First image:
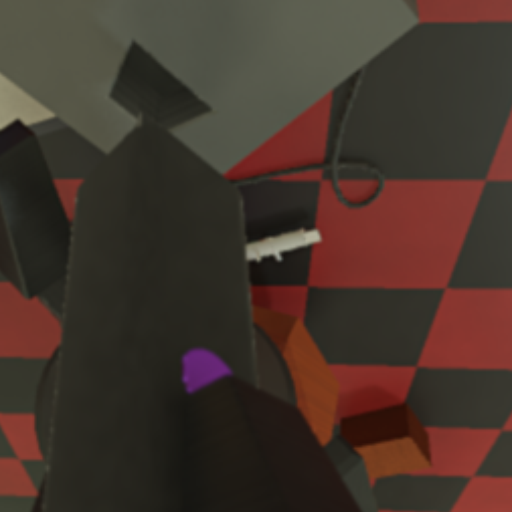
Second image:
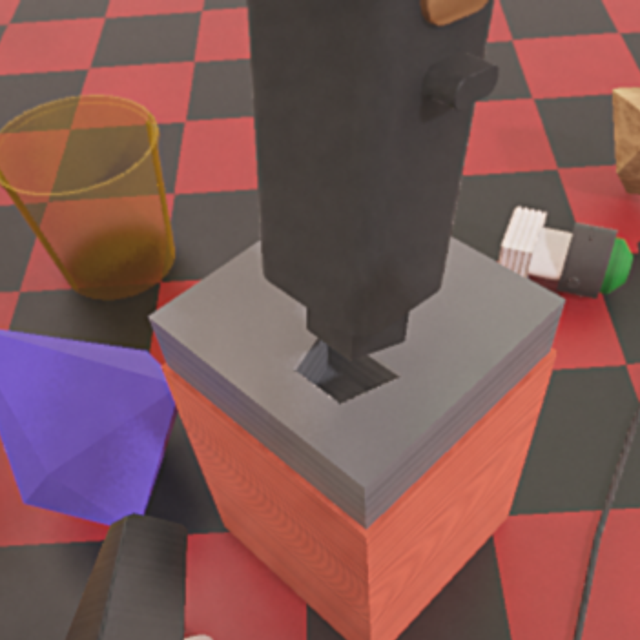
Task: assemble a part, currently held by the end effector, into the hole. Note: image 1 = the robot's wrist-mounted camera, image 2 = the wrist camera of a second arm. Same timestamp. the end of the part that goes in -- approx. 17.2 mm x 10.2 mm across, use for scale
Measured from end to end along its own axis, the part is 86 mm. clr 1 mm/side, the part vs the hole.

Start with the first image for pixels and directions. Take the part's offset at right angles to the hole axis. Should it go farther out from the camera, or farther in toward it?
Farther in toward the camera, 2.5 mm.
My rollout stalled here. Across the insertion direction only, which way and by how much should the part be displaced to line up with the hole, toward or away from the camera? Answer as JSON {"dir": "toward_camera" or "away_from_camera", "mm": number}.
{"dir": "toward_camera", "mm": 2.5}
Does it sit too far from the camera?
Yes.
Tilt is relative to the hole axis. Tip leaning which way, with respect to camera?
Away from the camera.
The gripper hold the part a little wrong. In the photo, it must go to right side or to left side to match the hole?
Left side
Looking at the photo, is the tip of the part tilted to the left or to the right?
To the left.
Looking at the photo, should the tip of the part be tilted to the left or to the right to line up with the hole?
To the right.
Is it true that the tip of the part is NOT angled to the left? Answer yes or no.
no
